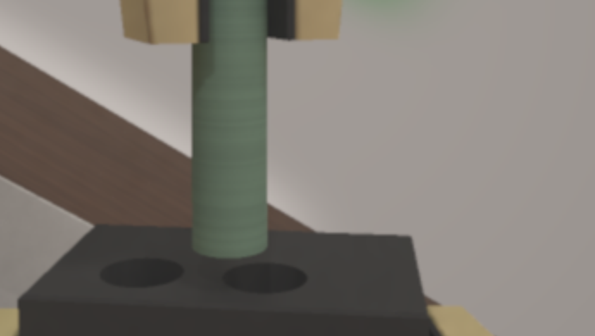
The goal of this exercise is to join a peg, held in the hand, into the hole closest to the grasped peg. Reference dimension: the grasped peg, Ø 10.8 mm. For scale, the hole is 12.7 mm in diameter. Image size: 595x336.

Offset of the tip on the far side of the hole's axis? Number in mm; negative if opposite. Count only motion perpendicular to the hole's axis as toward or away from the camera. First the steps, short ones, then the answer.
Tip at (229, 245), hole at (264, 277)
Gap along the axis ≈ 5.8 mm
Pushed straight in, it lands at (229, 284)
Its miss has a component of 7.3 px towards the camera
Scale that way ≈ 2.49 px/mm
Offset = 7.3 / 2.49 = 2.9 mm
Answer: -2.9
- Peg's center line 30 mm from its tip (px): (229, 38)
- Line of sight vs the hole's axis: 70°
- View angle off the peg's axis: 72°
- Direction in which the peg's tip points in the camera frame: [0.00, 1.00, 0.03]
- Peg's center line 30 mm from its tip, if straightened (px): (229, 38)
